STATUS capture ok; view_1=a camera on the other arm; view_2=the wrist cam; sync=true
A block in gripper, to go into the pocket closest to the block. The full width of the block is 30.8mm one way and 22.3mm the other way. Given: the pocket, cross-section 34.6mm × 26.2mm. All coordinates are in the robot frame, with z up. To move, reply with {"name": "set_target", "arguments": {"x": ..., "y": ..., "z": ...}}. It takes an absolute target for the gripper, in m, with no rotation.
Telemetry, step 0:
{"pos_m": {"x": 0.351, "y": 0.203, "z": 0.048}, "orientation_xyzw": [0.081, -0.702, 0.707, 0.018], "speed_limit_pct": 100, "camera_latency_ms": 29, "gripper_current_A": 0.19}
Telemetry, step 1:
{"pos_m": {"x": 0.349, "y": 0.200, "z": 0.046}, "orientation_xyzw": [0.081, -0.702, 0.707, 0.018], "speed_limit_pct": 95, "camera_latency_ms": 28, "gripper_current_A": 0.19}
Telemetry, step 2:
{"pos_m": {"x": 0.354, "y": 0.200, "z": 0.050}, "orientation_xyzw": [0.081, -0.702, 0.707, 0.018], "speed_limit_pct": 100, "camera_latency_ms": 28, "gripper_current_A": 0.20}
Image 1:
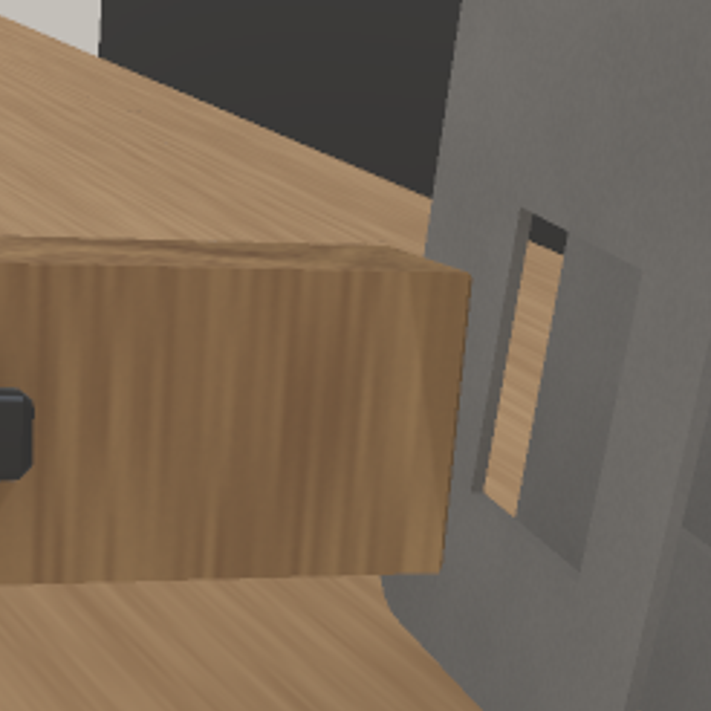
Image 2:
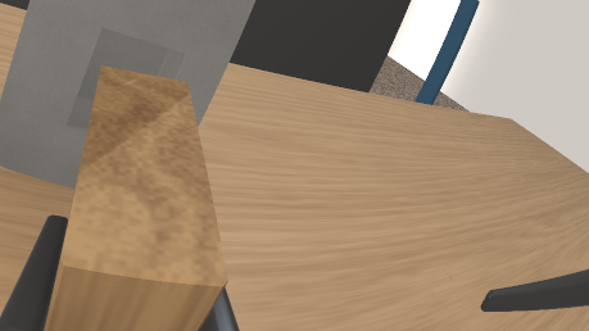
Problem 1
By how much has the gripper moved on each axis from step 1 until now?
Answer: {"x": 0.005, "y": 0.000, "z": 0.004}
